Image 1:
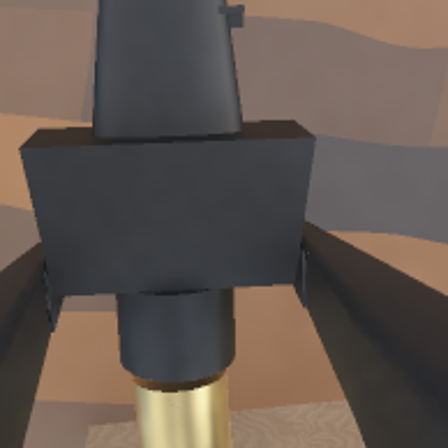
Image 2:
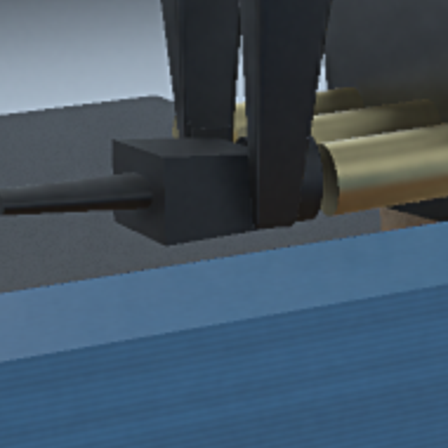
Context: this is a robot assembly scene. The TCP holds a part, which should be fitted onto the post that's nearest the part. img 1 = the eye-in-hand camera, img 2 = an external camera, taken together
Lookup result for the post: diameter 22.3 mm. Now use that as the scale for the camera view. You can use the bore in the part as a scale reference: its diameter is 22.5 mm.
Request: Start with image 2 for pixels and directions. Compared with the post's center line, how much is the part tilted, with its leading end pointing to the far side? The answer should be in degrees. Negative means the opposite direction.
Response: -1.8

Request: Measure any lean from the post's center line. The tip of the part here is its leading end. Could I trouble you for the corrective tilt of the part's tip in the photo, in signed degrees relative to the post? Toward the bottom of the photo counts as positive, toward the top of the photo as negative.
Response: -4.1°

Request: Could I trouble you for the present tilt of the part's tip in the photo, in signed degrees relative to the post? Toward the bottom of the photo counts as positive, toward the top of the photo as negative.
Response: +4.1°
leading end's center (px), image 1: [178, 355]
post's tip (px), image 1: [179, 371]
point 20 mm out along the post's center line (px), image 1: [172, 290]
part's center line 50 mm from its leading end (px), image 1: [168, 141]
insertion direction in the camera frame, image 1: [0.07, 0.97, 0.23]
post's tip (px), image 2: [324, 179]
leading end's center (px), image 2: [309, 175]
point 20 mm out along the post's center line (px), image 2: [261, 190]
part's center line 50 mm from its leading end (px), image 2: [144, 190]
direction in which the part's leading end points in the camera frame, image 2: [0.87, -0.02, 0.49]
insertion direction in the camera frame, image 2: [0.85, -0.09, 0.52]
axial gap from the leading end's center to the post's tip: 4.9 mm
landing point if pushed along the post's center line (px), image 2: [324, 173]
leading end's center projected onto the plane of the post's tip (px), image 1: [179, 374]
